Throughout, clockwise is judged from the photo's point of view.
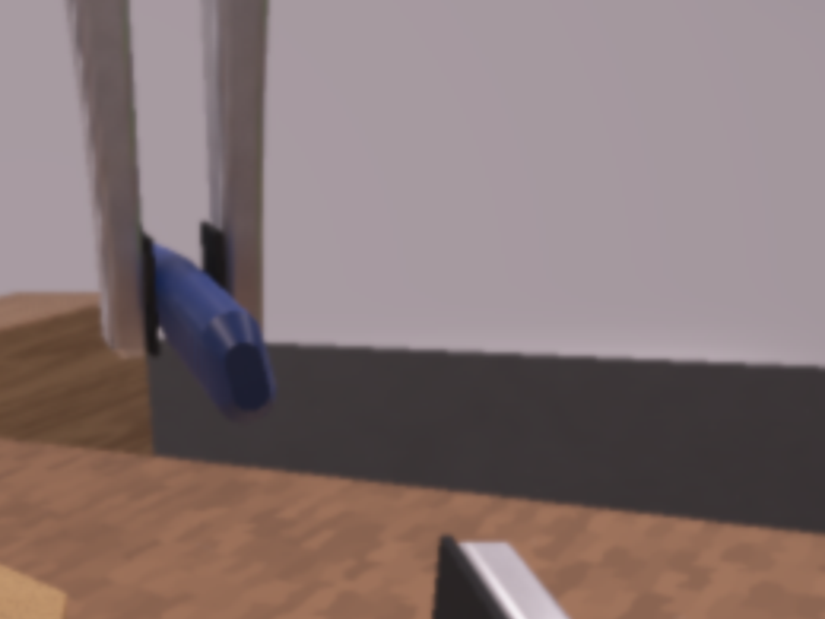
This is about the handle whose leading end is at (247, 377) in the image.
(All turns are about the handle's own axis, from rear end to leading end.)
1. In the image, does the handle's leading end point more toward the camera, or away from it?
toward

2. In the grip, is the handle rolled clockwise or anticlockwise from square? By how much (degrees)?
11.5° anticlockwise

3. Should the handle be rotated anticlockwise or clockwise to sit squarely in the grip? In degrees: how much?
11.5° clockwise
